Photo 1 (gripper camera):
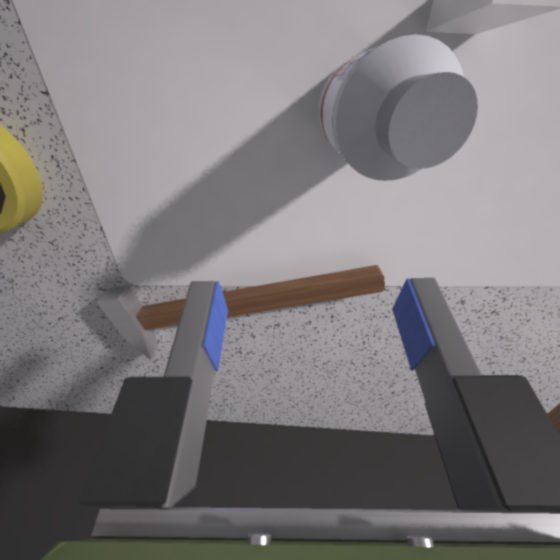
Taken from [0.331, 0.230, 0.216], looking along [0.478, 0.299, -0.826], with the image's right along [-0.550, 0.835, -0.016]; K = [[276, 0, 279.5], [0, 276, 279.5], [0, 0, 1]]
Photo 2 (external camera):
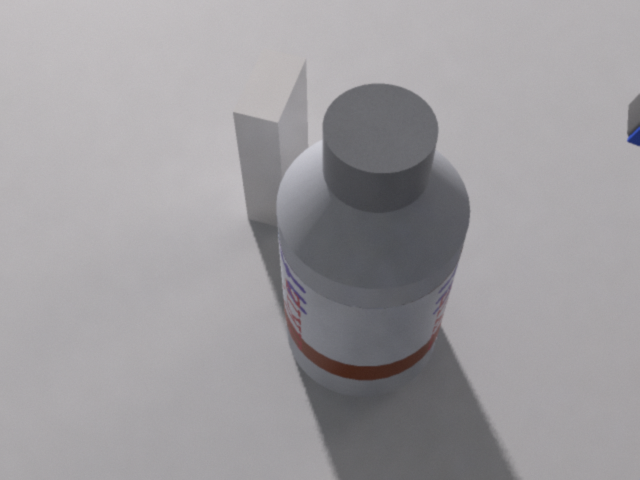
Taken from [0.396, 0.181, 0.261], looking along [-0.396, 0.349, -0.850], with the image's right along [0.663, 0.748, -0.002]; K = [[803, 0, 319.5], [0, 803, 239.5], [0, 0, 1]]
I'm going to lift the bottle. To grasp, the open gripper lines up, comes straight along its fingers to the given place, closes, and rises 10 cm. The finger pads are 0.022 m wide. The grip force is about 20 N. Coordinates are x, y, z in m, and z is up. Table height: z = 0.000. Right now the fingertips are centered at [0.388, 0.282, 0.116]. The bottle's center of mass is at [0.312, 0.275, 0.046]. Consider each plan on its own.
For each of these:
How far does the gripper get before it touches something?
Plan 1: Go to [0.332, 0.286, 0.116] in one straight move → All the way
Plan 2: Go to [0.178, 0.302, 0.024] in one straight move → About 0.091 m
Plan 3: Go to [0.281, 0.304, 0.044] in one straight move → About 0.086 m
